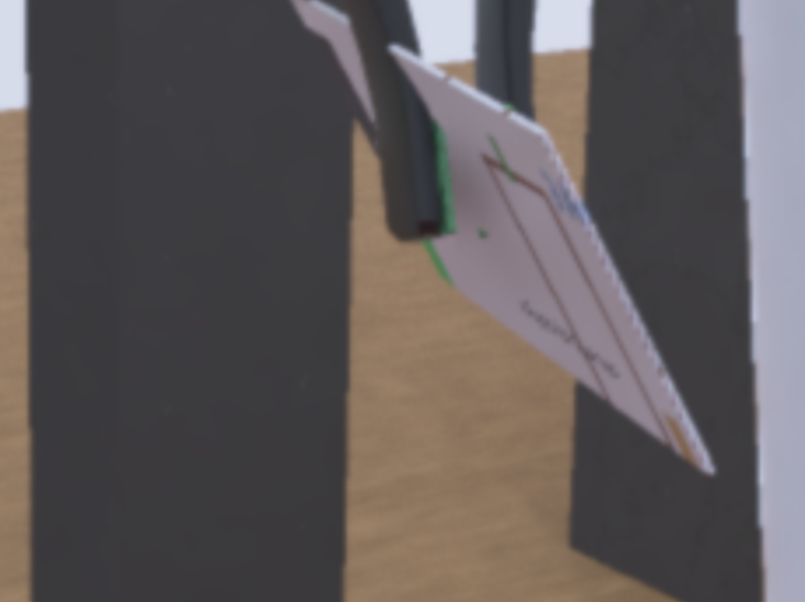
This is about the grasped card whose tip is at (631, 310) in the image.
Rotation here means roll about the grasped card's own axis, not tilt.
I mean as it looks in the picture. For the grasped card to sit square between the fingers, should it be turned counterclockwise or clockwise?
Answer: clockwise
